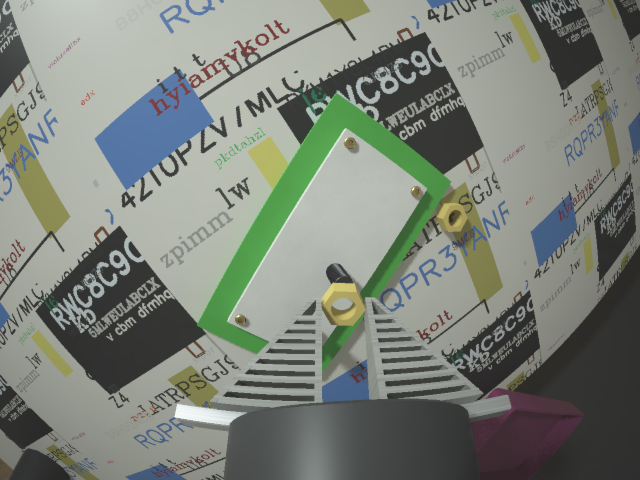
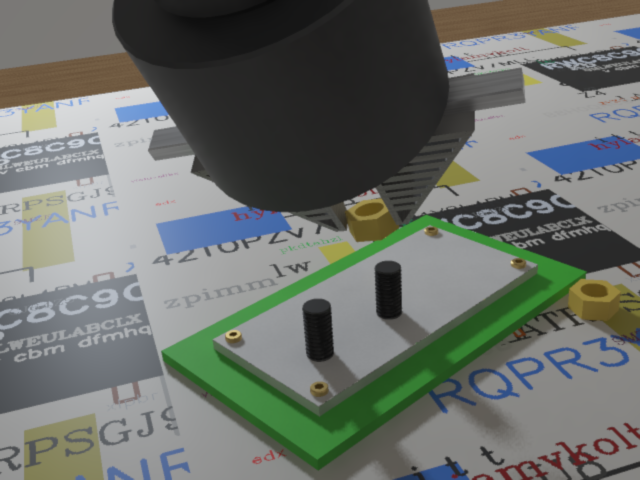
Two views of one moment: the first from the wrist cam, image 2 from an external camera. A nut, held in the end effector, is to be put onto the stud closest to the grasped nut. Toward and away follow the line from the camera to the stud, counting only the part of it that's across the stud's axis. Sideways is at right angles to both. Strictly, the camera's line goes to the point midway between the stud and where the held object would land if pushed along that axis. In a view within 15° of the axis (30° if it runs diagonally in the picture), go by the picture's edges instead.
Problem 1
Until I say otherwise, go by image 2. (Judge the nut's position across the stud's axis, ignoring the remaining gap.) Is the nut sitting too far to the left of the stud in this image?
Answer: Yes
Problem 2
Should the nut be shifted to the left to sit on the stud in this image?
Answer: No
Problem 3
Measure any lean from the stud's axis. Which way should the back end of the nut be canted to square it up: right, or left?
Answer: It should be canted right.
